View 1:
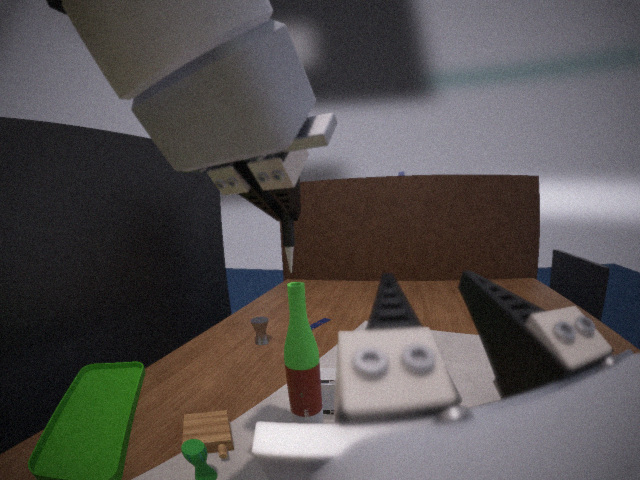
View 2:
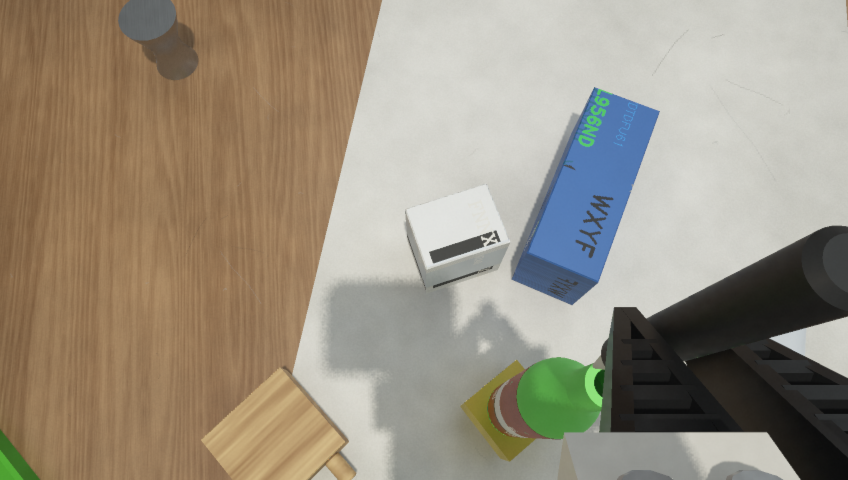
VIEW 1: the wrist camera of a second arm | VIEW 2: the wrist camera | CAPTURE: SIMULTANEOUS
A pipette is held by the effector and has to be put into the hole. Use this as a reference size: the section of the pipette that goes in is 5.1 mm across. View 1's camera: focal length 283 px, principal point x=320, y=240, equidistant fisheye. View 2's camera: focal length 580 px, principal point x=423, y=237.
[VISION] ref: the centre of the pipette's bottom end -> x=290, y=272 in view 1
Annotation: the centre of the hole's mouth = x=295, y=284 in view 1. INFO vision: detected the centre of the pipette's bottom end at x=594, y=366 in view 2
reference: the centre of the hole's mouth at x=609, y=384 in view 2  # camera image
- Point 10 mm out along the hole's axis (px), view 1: x=294, y=267
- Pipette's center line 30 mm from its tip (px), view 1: x=287, y=221
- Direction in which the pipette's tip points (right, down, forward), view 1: [0.05, 0.99, 0.11]
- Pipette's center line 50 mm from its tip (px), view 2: x=718, y=318
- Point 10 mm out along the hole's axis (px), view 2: x=625, y=379
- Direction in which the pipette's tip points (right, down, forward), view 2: [0.00, 0.32, 0.95]
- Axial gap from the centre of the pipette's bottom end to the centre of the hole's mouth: 6.0 mm
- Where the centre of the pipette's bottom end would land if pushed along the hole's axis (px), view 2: x=586, y=369
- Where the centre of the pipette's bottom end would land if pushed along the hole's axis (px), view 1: x=291, y=282

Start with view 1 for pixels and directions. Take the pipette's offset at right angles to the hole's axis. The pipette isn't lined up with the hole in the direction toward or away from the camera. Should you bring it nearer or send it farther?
Nearer

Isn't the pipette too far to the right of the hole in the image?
No

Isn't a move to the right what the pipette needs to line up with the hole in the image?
Yes
